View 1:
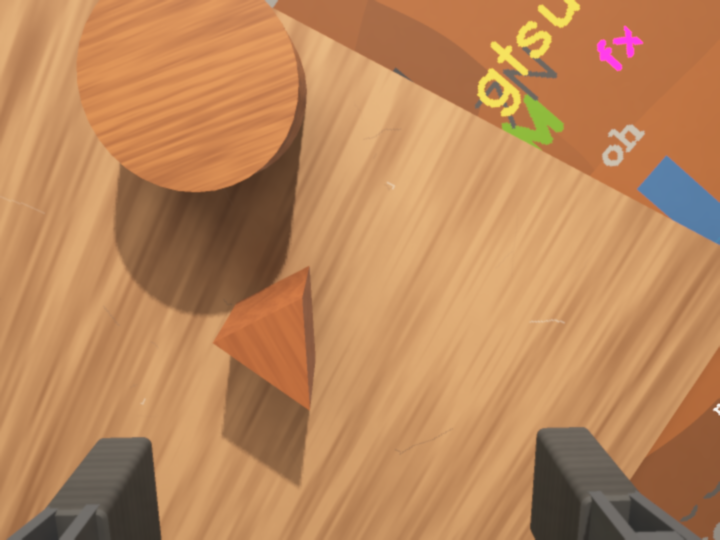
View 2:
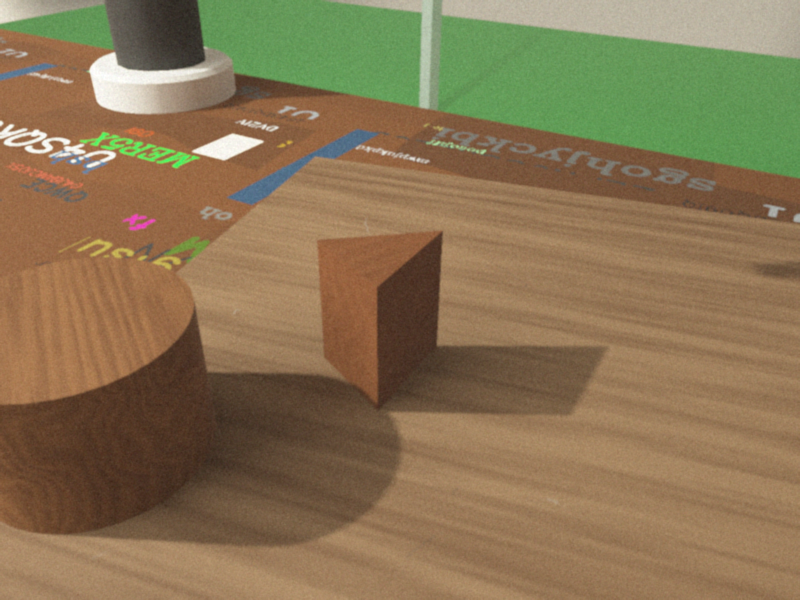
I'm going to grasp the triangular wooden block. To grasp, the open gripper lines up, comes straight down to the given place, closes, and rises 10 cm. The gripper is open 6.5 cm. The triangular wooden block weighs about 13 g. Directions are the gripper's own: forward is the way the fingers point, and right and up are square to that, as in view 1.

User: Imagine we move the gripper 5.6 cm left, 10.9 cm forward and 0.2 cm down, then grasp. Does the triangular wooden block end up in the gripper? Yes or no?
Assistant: No

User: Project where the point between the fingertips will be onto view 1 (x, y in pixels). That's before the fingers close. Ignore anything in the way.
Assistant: [185, 310]

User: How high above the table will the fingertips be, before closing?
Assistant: 1.1 cm

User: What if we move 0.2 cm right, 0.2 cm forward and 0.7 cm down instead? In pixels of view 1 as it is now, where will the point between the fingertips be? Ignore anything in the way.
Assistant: [357, 511]

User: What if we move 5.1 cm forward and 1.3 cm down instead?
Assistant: [345, 414]

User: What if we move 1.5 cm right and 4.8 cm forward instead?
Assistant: [405, 371]

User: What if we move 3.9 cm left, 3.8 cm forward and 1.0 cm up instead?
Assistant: [176, 354]

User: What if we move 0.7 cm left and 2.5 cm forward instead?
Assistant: [311, 417]

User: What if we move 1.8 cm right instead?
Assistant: [451, 482]
